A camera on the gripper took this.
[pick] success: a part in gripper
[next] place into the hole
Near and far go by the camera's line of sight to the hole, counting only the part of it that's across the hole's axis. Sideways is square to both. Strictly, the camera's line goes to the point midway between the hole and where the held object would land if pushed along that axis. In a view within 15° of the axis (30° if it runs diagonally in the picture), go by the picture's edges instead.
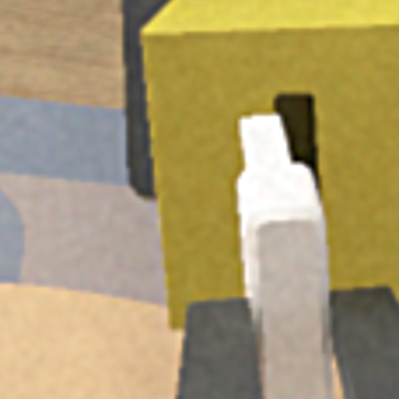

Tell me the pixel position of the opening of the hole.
(298, 179)
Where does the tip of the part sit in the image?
(265, 196)
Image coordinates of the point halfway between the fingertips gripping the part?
(289, 314)
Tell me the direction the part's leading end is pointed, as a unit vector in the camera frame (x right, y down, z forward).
[-0.02, -0.37, 0.93]
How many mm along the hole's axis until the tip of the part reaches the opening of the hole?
12.1 mm
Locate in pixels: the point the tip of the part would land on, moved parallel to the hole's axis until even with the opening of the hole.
(281, 166)
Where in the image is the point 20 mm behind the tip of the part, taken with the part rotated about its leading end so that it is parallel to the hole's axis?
(235, 254)
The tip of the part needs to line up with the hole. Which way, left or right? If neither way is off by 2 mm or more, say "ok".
right
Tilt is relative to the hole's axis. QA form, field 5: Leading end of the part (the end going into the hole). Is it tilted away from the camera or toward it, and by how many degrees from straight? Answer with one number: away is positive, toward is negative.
5.8°
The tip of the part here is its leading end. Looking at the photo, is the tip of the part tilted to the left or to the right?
To the left.
